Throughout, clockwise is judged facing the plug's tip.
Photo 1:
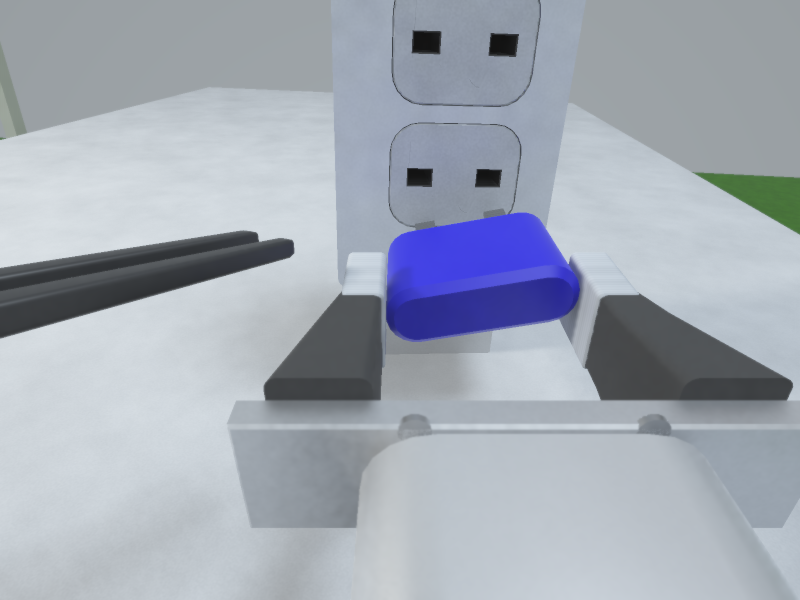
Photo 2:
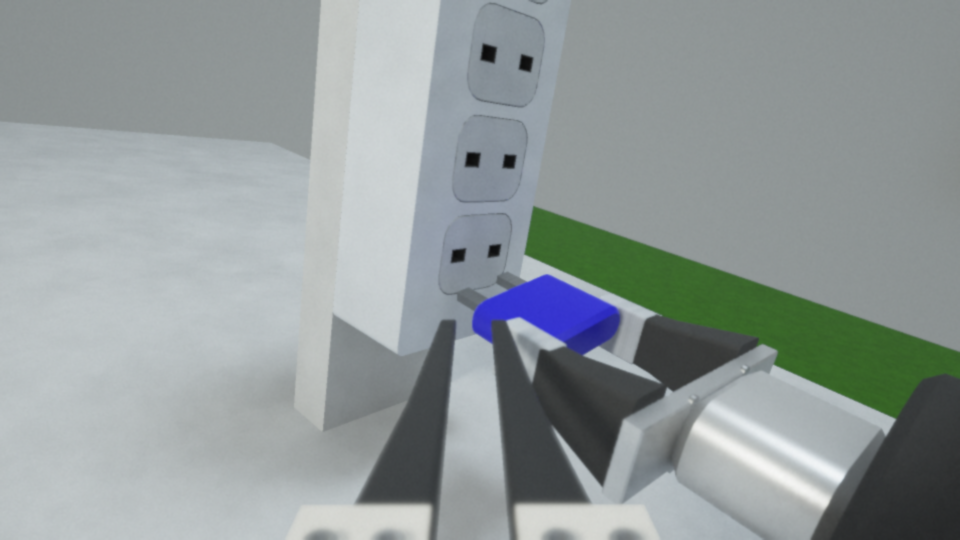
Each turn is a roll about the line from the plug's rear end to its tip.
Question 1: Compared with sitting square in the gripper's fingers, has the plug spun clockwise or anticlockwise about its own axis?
clockwise
